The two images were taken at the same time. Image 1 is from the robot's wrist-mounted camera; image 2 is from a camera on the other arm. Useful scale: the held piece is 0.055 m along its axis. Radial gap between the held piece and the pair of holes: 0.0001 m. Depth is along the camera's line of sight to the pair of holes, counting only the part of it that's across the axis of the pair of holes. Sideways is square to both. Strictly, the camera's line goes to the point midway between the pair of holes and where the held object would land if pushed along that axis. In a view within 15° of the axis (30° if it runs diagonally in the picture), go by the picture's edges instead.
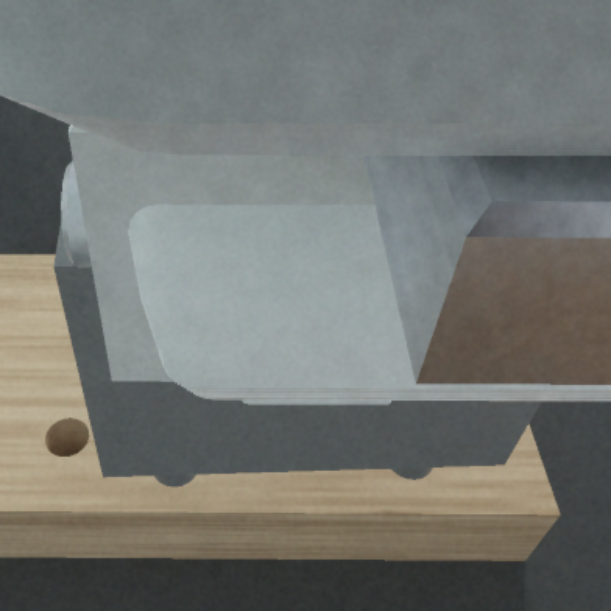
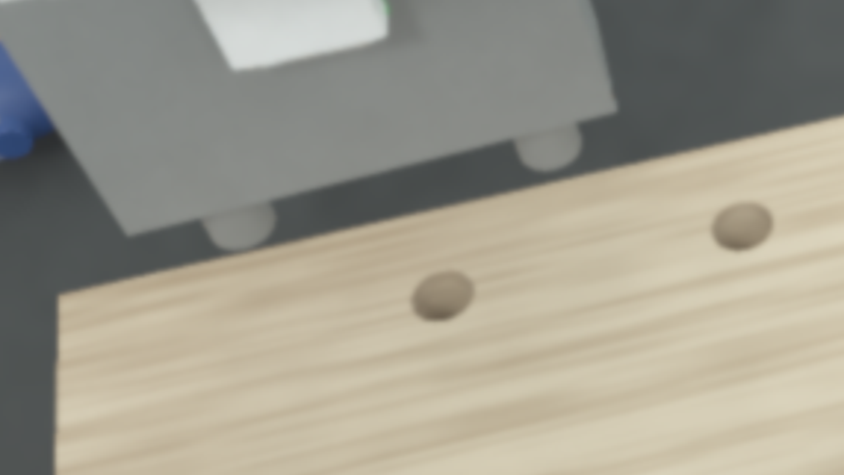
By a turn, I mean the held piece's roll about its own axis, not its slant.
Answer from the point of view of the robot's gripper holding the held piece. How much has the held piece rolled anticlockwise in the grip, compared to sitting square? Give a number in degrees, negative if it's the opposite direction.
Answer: +2
